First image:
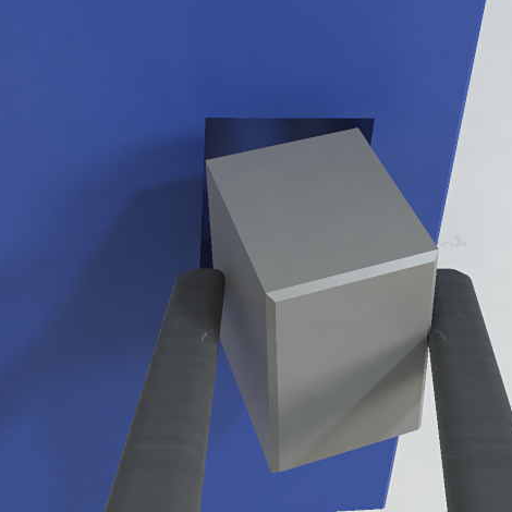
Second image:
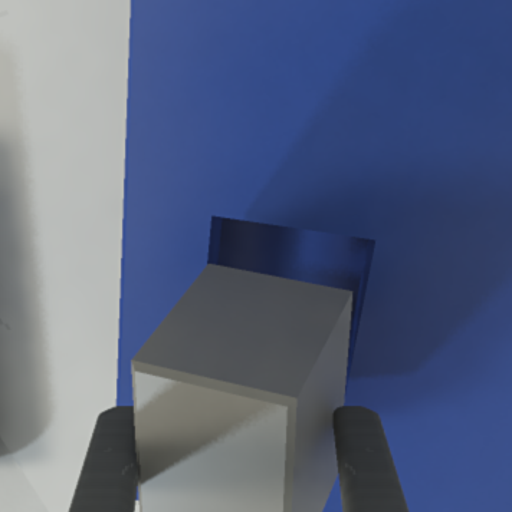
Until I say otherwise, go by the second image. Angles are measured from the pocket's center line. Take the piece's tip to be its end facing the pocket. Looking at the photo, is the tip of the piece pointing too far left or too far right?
It's pointing too far right.
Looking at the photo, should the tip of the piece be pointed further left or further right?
It should be pointed further left.
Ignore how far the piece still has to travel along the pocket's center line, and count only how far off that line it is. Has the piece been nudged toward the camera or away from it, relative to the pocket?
Away from it
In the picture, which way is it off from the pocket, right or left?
right
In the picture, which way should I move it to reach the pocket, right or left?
left
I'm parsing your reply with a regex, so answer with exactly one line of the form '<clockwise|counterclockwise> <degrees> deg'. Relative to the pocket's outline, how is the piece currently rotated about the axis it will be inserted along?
counterclockwise 5 deg
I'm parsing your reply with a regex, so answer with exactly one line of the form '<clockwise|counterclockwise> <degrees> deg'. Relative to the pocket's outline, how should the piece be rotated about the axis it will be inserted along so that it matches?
clockwise 5 deg
